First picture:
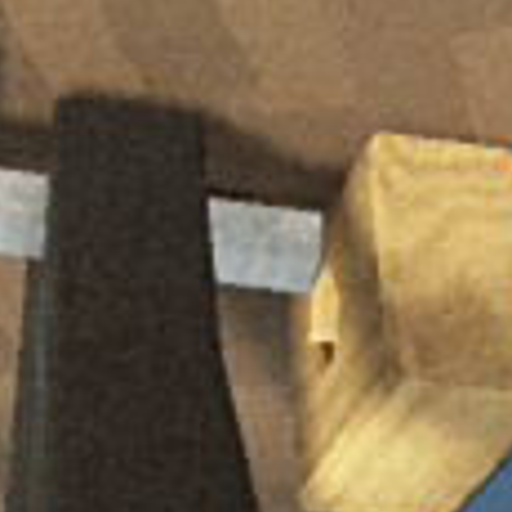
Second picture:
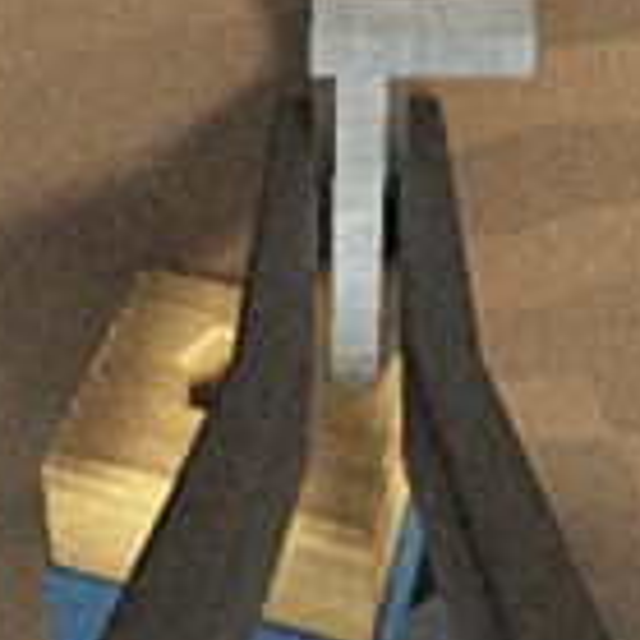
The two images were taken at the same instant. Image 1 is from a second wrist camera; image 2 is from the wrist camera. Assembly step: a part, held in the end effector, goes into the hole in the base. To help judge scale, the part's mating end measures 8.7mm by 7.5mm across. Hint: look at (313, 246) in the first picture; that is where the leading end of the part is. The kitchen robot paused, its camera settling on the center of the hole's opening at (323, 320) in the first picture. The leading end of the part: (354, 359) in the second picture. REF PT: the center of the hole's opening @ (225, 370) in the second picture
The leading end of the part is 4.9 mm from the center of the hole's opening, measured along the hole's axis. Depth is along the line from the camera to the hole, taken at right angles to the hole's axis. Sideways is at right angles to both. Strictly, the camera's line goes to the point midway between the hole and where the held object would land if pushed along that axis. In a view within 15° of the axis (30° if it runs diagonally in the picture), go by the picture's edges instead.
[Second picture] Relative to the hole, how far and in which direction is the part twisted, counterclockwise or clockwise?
It's twisted 15° counterclockwise.

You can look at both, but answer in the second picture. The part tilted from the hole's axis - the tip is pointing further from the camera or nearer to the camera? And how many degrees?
0°

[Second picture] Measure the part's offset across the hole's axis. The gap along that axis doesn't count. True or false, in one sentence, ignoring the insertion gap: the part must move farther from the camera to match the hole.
True, it must move farther from the camera.

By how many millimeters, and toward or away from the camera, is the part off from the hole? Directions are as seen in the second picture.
3.7 mm toward the camera.

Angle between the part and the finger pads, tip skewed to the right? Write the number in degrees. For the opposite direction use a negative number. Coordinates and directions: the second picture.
-1

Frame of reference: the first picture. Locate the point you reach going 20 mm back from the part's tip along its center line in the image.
(116, 219)

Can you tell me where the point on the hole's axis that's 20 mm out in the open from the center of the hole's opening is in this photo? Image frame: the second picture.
(219, 227)

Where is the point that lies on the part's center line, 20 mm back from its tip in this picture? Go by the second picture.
(357, 212)

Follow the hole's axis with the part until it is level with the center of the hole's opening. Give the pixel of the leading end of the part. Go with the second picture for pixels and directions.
(353, 393)

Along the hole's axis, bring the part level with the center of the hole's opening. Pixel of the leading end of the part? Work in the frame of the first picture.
(361, 252)
